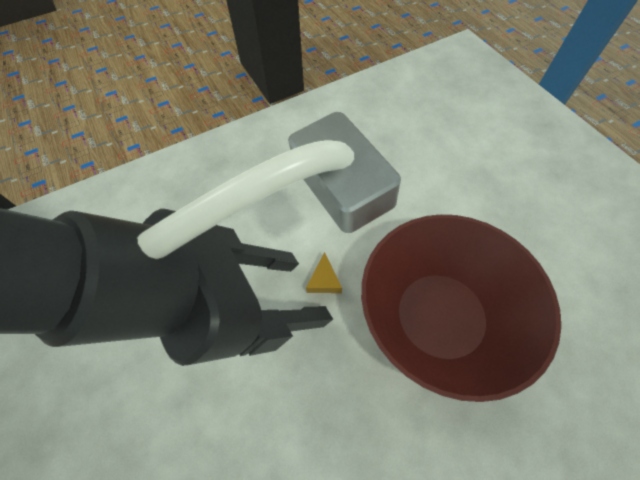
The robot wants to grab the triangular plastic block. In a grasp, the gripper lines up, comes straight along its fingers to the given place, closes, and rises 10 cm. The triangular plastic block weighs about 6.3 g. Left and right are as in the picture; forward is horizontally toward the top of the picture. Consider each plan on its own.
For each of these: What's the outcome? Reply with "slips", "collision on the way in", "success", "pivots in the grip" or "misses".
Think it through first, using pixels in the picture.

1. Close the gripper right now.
Open fingertips: (295, 268) and (321, 309)
Their height above the table: 11 mm
Way in: clear.
The fingers overlap it by 2 mm from their tips.
They meet a corner or a slope.
That's too steep for friction to hold.
Answer: slips

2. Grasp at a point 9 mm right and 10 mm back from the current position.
Open fingertips: (305, 278) and (332, 321)
Their height above the table: 11 mm
Way in: clear.
The fingers overlap it by 4 mm from their tips.
They meet a corner or a slope.
That's too steep for friction to hold.
Answer: slips

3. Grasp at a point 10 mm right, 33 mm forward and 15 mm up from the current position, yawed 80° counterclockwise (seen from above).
Open fingertips: (294, 255) and (342, 238)
Their height above the table: 26 mm
Way in: clear.
Between the pads: nothing. They close 18 mm to the side of it.
Answer: misses
